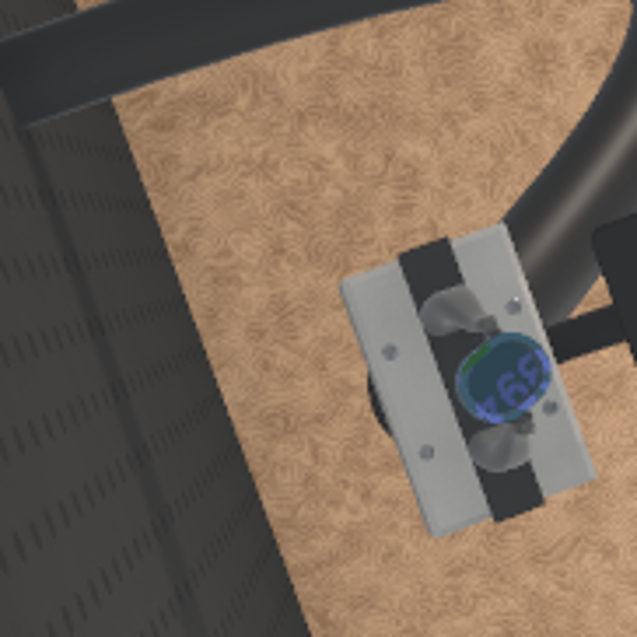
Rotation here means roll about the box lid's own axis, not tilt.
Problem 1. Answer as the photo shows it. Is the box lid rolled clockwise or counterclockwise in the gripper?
Counterclockwise
